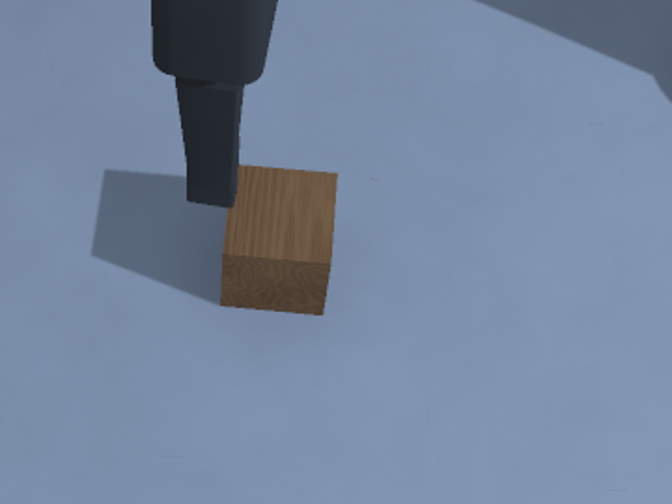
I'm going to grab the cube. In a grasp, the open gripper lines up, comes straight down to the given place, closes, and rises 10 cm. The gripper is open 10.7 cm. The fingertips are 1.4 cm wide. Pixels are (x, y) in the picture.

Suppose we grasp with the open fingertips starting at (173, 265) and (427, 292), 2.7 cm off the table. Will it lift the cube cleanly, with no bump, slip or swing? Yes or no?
Yes
